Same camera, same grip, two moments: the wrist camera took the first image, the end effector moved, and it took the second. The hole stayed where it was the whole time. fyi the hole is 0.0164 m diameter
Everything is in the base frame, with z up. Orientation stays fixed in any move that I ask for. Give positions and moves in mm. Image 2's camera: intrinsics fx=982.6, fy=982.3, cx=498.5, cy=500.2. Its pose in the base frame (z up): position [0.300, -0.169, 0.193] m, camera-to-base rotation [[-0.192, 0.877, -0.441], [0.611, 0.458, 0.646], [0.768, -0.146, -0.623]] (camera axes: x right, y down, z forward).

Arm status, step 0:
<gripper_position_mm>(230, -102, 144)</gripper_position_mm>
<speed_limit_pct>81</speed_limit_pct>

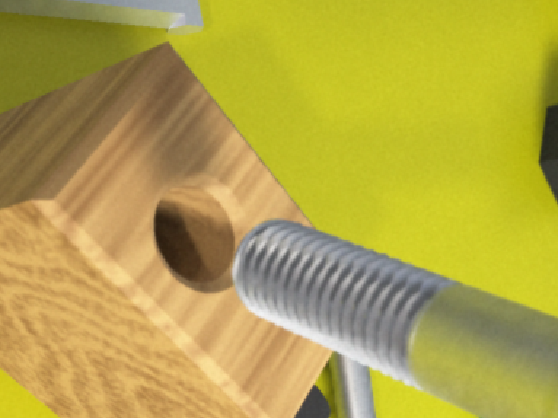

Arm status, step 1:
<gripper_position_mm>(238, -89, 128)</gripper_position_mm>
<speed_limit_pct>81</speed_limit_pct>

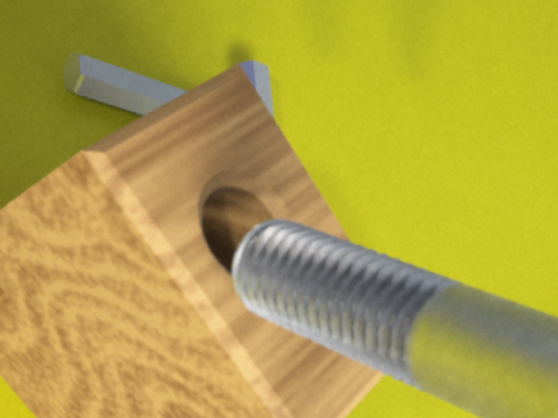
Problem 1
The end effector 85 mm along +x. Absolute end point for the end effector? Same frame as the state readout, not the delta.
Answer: (323, -89, 128)
